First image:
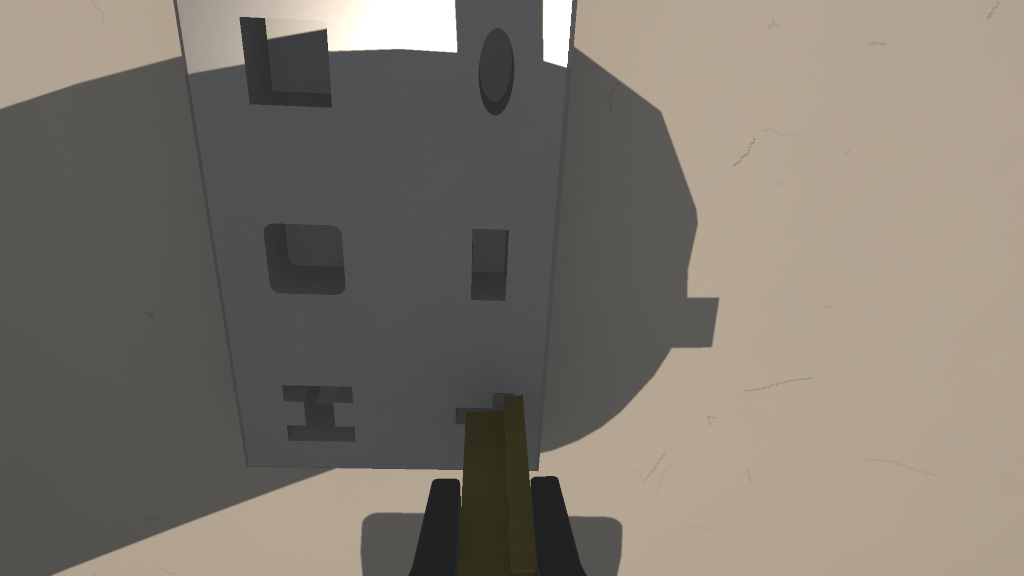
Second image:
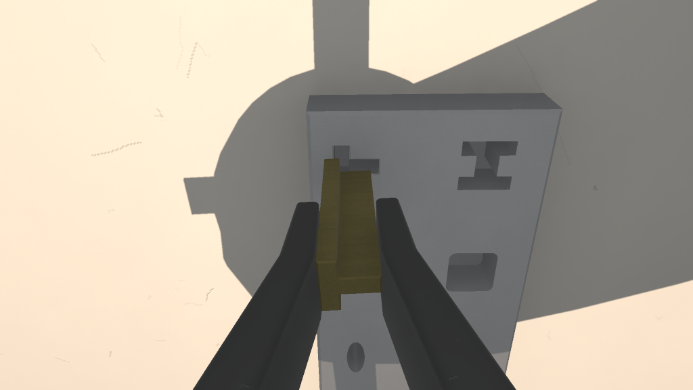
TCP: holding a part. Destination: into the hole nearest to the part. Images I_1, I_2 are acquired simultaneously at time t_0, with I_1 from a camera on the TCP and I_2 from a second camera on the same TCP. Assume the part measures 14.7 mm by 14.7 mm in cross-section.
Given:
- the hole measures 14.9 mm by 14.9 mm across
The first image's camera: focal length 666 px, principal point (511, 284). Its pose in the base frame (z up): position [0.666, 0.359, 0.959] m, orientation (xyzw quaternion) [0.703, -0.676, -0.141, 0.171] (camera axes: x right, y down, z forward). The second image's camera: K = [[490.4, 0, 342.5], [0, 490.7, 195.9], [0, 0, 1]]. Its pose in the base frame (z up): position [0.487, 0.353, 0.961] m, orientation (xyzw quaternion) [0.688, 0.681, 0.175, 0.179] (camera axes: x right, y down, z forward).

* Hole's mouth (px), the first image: (483, 417)
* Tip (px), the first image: (494, 418)
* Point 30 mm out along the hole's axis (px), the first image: (483, 498)
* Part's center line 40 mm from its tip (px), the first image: (496, 536)
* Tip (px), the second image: (348, 177)
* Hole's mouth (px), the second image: (356, 167)
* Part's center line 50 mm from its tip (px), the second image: (349, 272)
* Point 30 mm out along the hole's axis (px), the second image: (358, 214)
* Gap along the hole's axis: 3.2 mm
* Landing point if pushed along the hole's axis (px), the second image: (348, 173)
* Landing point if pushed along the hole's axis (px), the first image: (494, 410)
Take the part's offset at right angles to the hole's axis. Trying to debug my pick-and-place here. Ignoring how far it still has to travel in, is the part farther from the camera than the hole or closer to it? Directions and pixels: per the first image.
Closer
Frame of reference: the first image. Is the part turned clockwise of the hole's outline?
No.
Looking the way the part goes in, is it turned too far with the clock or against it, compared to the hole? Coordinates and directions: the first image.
Against it
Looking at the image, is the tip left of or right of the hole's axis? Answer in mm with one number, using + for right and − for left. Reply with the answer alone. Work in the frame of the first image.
2.8
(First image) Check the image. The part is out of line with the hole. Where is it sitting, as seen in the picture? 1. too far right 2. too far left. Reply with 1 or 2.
1
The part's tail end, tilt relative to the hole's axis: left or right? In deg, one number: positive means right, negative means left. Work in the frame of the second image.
0.0
